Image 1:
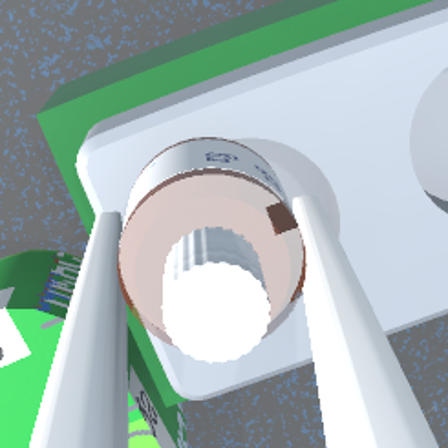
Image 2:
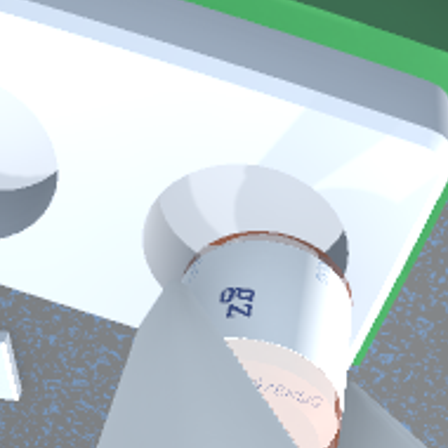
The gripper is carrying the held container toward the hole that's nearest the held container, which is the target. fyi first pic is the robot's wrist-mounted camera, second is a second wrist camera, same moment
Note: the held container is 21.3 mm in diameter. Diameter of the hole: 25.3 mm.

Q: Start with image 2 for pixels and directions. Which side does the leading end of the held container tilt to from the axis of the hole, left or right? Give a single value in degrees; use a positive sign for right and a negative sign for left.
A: 1

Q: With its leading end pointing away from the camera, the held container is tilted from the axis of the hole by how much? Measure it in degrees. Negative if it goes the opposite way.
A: -1

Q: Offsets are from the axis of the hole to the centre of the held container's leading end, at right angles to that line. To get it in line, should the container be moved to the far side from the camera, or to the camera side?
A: To the camera side, 5.2 mm.

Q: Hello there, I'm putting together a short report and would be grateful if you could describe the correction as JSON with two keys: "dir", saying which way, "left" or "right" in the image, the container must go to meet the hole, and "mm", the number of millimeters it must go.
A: {"dir": "left", "mm": 3.6}

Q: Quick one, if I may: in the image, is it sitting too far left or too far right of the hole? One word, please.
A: right
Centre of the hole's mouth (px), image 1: (249, 228)
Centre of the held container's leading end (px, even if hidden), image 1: (207, 211)
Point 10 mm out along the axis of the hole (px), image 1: (254, 251)
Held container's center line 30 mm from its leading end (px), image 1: (214, 286)
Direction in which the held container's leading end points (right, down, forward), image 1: [-0.05, -0.36, 0.93]
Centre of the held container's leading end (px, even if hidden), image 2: (267, 288)
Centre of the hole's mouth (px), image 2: (244, 250)
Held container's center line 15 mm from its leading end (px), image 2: (252, 373)
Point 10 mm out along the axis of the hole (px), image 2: (234, 303)
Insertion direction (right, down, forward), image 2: [0.22, -0.59, 0.77]
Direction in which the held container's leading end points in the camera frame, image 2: [0.23, -0.61, 0.76]
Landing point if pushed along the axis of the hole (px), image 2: (267, 286)
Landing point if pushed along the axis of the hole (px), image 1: (207, 210)

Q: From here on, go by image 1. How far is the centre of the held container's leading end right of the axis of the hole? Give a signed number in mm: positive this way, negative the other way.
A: -5.3

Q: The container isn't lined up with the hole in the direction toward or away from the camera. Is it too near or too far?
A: Too near
